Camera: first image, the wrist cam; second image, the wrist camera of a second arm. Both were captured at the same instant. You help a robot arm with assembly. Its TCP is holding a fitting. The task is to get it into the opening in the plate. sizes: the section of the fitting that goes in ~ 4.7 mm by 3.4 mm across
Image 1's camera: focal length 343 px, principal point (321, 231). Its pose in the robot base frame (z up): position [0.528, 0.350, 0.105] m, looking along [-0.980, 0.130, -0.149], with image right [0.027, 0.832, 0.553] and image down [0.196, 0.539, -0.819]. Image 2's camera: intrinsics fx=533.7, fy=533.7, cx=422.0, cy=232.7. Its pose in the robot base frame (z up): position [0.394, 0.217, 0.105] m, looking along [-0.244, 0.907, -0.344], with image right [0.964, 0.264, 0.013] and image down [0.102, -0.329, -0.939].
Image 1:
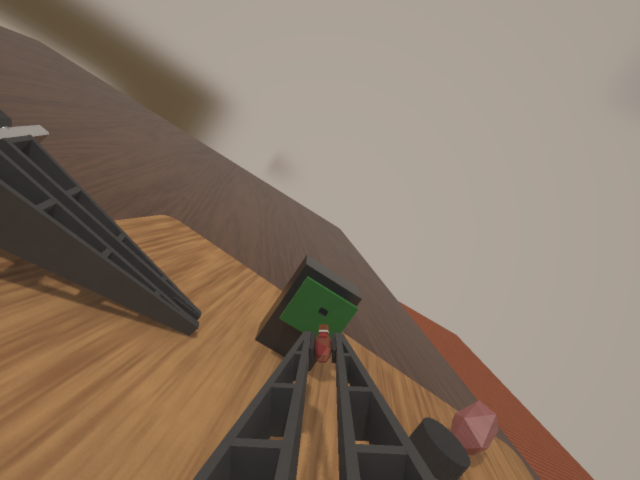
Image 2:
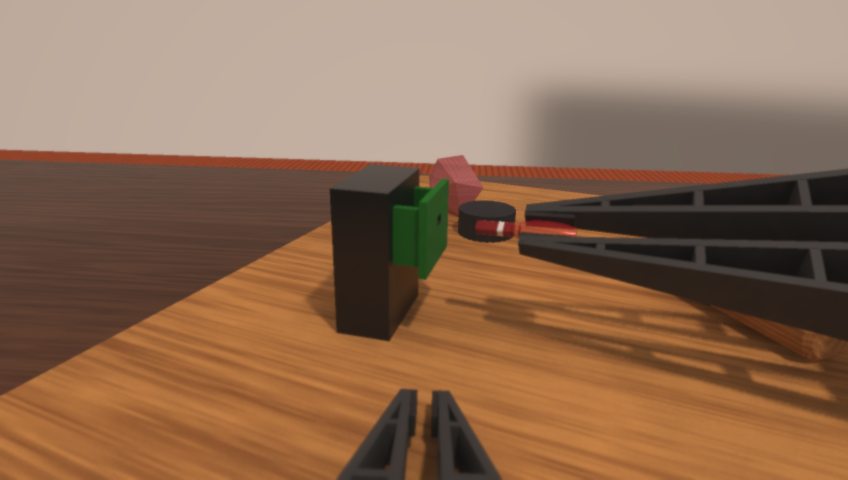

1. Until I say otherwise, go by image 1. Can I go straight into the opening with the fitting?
Not yet. Tilt the fitting's tail end 2° to the right and 6° away from the viewer, pivoting on its leading end. Twist it 31° clockwise, as seen from its tail end. Shift the fitting 1.9 mm toward the viewer. Then push it straight in.
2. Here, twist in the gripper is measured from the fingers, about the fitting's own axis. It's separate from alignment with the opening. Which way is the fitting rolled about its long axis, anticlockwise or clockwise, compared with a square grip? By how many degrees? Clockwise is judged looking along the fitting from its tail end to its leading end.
Unclear from this view: somewhere between 19° clockwise and 11° anticlockwise. A closer look or another angle would help.
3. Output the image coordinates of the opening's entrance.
(323, 312)
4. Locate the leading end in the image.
(323, 327)
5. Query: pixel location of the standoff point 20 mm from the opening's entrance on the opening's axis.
(324, 329)
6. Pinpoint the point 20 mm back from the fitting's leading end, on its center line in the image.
(323, 343)
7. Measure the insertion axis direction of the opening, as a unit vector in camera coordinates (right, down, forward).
[-0.03, -0.20, 0.98]
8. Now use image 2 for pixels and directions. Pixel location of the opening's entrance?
(439, 219)
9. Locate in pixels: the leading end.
(476, 227)
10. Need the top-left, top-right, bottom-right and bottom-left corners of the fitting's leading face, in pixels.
(477, 220), (478, 225), (476, 233), (474, 228)
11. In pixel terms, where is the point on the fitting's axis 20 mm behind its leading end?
(531, 231)
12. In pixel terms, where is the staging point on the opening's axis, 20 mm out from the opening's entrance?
(493, 225)
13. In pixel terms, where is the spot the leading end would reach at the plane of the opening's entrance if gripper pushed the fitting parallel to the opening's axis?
(439, 223)
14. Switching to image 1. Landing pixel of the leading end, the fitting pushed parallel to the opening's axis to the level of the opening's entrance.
(322, 315)
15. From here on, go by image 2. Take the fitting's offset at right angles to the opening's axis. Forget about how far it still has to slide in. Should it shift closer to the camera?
Yes
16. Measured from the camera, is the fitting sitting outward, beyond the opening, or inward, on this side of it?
Outward
